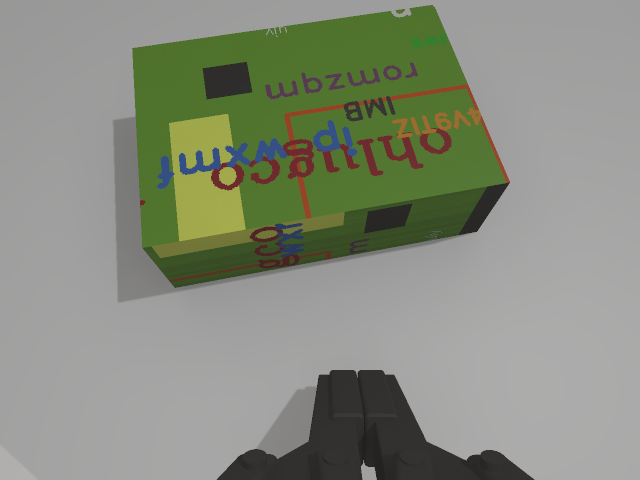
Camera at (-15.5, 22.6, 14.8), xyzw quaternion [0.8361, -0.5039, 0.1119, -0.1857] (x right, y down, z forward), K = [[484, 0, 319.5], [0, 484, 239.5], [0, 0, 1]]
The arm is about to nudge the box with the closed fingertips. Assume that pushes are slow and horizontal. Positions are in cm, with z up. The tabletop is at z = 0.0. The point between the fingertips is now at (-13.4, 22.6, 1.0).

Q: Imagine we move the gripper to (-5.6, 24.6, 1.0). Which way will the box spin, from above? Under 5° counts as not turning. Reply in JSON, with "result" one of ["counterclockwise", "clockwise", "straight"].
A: {"result": "counterclockwise"}

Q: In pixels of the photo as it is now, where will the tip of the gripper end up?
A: (405, 154)

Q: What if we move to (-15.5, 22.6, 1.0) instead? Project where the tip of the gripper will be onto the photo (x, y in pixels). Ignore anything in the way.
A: (320, 467)
